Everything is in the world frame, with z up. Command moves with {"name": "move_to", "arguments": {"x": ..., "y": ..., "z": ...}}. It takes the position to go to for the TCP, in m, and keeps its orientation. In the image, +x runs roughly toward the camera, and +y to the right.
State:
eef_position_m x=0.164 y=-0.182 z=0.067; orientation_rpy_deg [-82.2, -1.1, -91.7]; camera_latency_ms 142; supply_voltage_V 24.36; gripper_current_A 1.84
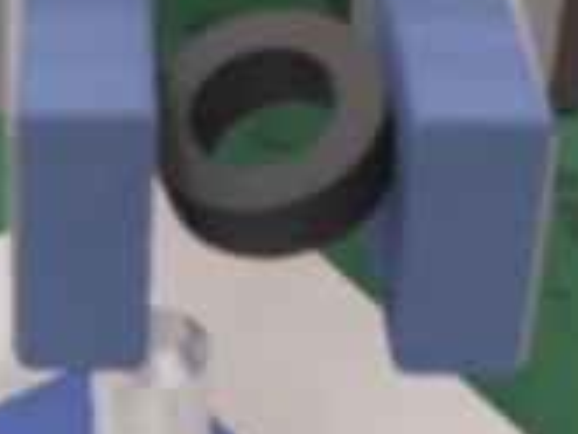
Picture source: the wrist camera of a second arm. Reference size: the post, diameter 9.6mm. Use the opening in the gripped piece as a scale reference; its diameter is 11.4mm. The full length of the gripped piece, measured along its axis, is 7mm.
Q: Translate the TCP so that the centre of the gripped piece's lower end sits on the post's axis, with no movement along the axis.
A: {"name": "move_to", "arguments": {"x": 0.166, "y": -0.192, "z": 0.067}}

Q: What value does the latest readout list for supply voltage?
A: 24.36 V
